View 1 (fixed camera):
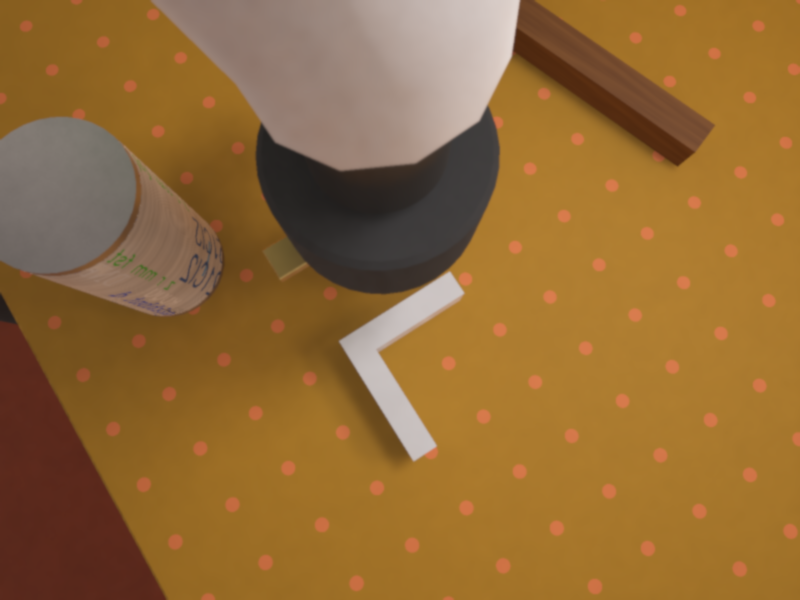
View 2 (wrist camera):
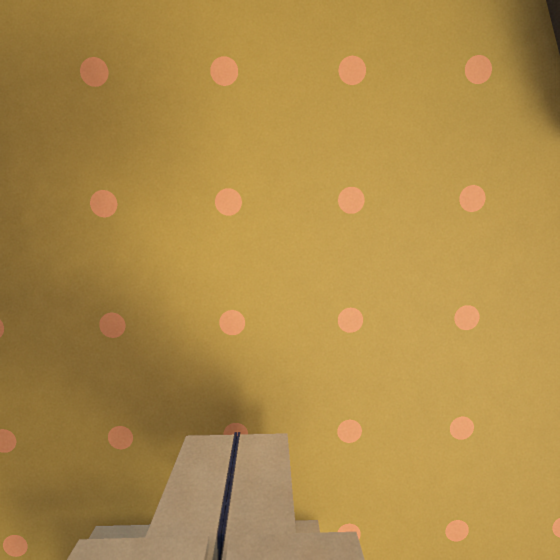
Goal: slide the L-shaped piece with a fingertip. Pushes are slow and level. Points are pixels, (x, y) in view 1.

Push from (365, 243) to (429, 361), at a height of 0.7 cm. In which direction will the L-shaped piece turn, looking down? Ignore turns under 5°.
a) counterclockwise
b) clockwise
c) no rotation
b
